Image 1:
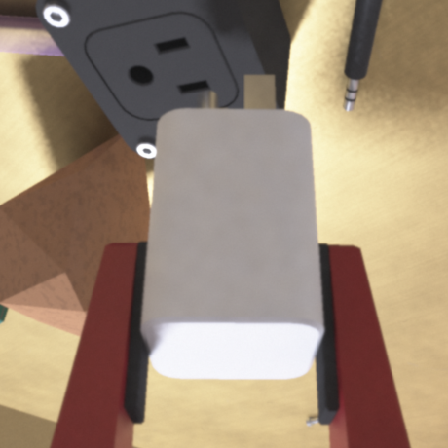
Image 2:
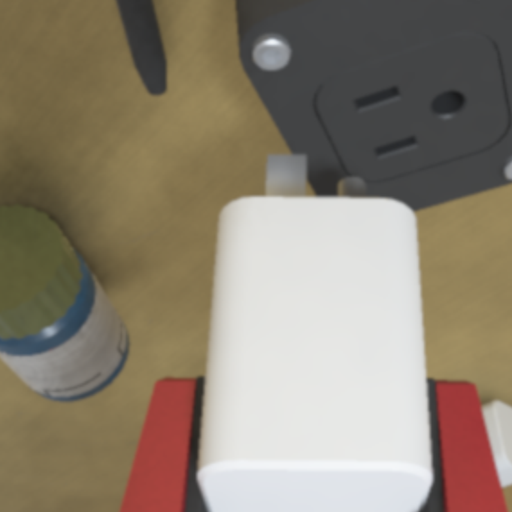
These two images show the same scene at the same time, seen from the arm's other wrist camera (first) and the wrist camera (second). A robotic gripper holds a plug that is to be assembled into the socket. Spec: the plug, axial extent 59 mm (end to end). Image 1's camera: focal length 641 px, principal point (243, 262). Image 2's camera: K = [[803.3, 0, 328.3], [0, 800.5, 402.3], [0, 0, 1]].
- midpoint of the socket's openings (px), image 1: (163, 71)
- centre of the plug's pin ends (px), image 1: (234, 96)
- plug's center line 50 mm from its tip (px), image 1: (232, 306)
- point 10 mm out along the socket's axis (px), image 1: (155, 102)
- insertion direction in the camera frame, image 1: [0.10, -0.85, 0.51]
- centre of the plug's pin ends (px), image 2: (317, 183)
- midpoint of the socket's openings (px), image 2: (415, 115)
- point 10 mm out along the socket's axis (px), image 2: (423, 160)
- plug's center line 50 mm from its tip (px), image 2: (315, 448)
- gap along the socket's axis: 1.02 cm
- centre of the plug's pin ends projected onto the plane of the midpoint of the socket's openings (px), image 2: (312, 138)
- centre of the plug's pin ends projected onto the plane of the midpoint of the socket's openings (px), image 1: (239, 64)

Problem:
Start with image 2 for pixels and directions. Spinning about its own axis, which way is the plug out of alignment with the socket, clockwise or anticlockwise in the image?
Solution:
It's out clockwise.

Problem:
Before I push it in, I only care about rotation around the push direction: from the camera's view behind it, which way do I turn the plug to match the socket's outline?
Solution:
Counterclockwise

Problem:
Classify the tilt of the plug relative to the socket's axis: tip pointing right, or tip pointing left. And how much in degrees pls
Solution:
right, 5°

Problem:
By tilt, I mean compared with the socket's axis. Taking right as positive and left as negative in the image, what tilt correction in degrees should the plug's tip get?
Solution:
-5°

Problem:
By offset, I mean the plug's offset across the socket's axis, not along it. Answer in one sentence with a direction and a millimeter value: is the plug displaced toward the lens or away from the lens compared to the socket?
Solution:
It is displaced 1.0 mm away from the lens.

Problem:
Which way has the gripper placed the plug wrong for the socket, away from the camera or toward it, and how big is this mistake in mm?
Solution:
Away from the camera, 1.0 mm.

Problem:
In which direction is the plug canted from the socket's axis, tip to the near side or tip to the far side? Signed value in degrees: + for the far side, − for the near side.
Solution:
+4

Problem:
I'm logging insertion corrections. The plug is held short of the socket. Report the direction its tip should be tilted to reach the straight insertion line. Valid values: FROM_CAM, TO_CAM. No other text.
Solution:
TO_CAM

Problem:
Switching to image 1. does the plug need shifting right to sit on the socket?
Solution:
no

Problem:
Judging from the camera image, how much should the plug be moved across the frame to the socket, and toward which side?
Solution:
16.9 mm toward the left
